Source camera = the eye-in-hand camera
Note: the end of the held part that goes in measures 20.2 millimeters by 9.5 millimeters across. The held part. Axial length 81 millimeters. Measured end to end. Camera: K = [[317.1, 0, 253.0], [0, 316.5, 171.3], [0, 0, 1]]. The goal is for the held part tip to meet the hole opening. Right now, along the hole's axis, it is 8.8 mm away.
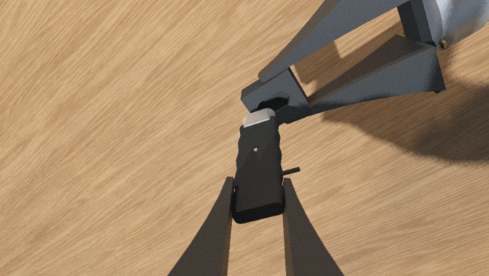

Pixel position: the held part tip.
[259, 117]
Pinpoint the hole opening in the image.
[273, 104]
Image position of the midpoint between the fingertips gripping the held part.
[258, 187]
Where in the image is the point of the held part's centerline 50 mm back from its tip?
[258, 167]
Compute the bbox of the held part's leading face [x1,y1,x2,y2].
[244, 108, 274, 126]
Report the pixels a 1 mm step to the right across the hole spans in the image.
1.6
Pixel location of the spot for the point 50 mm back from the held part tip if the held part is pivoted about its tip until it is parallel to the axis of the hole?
[258, 164]
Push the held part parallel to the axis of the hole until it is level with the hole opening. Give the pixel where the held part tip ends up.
[259, 111]
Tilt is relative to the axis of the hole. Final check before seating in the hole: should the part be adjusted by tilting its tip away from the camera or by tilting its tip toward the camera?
It should be adjusted by tilting its tip 3° away from the camera.
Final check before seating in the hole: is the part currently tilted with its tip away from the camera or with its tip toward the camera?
It is tilted with its tip 3° toward the camera.
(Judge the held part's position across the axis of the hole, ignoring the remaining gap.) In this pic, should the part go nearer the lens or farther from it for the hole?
Nearer
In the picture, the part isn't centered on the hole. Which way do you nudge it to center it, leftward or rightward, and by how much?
Rightward, 9.0 mm
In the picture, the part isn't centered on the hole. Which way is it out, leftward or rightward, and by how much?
Leftward, 9.0 mm
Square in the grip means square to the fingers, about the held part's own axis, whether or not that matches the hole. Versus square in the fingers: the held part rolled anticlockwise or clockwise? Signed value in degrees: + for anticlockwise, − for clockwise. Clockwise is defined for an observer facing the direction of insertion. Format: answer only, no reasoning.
21
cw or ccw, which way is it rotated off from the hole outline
cw
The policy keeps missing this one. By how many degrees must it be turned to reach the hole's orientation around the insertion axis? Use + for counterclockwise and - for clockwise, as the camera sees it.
13°
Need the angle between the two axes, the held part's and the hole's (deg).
3°
